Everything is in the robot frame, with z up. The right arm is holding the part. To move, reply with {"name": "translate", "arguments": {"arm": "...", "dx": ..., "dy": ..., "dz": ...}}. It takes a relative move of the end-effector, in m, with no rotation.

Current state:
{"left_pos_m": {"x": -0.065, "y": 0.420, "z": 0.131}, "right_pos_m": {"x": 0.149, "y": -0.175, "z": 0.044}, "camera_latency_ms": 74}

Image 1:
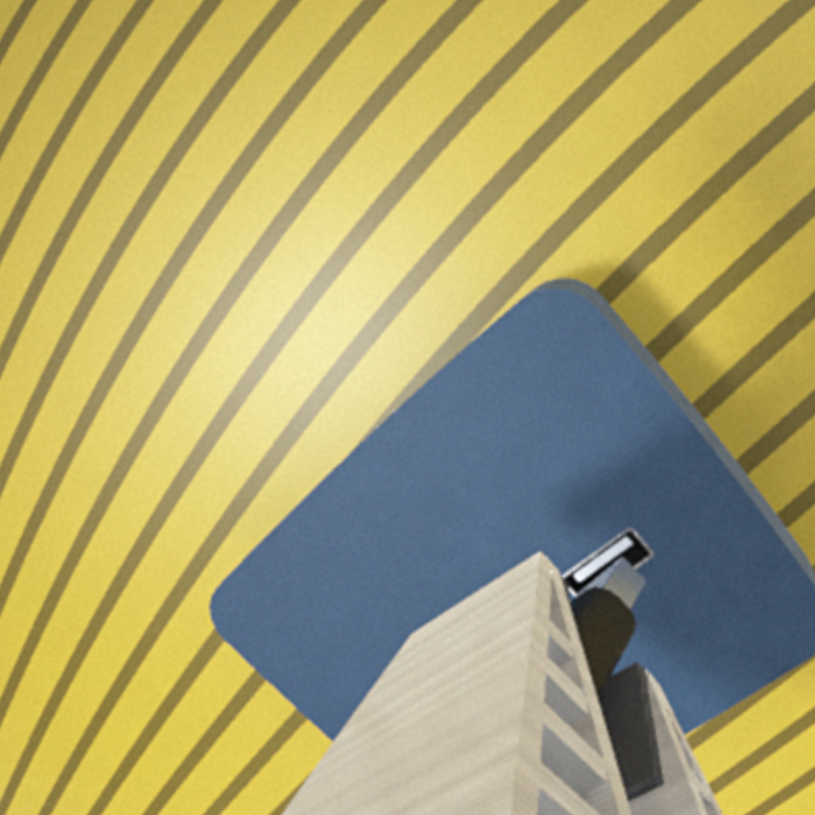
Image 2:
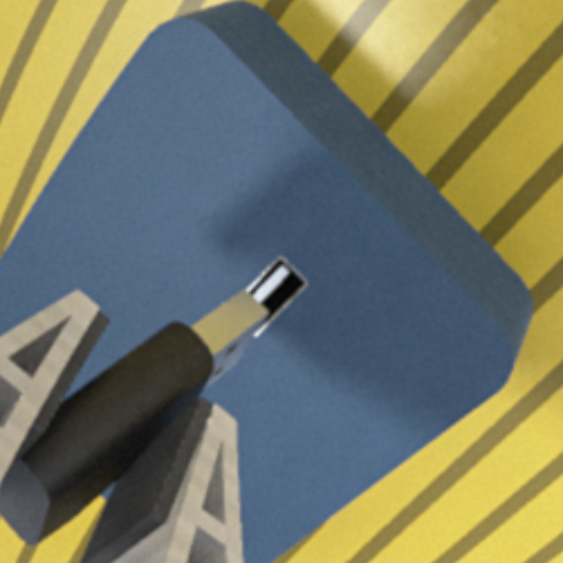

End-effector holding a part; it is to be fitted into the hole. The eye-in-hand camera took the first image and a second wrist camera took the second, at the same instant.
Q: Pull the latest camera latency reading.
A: 74 ms

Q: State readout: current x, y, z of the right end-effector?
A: {"x": 0.149, "y": -0.175, "z": 0.044}

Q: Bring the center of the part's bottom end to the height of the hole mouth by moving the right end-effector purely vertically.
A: {"name": "translate", "arguments": {"arm": "right", "dx": 0.000, "dy": 0.000, "dz": -0.008}}
